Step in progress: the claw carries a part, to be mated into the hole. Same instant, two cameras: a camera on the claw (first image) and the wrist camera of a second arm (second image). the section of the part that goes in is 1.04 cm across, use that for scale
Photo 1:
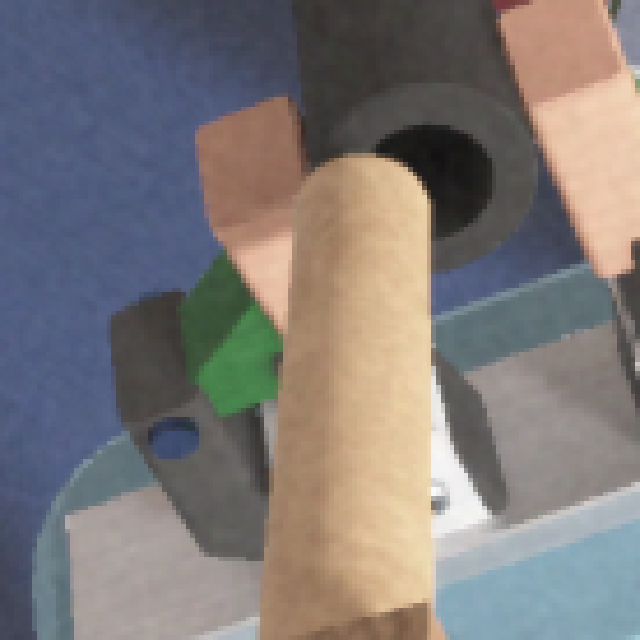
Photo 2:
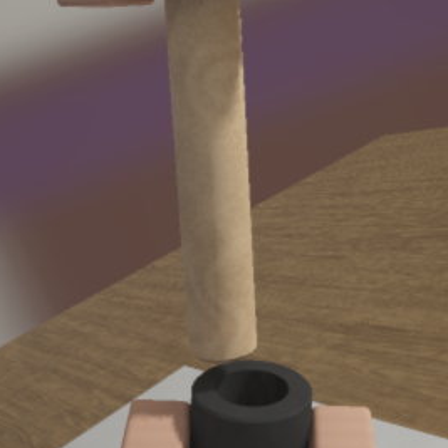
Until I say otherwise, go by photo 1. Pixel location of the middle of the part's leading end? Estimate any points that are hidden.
(362, 204)
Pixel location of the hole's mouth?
(425, 183)
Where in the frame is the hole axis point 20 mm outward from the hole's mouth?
(453, 334)
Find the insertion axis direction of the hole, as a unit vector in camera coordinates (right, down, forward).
[-0.10, -0.48, 0.87]
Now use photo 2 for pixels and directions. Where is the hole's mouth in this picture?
(252, 387)
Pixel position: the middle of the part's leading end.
(223, 352)
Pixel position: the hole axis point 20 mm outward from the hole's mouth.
(257, 262)
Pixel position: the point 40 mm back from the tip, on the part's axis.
(207, 91)
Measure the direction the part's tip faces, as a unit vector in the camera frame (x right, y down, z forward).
[0.04, 0.98, 0.21]
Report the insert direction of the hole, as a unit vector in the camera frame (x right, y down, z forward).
[-0.05, 0.97, 0.24]
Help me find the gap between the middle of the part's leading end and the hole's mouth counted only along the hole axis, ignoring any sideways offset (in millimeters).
4 mm
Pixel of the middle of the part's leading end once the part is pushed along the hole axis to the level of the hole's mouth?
(222, 376)
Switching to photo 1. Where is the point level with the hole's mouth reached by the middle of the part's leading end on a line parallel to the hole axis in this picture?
(358, 175)
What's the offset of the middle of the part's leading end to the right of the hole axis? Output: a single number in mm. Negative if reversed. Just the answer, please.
-5
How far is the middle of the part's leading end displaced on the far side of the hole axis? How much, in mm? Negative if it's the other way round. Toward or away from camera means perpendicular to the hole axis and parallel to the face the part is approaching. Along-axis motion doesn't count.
-2
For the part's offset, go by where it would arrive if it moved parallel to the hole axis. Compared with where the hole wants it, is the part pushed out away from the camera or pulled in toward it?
Pulled in
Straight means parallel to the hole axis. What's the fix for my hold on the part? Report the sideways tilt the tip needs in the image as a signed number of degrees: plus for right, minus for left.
-6°
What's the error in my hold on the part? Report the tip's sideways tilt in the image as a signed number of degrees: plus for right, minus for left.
6°
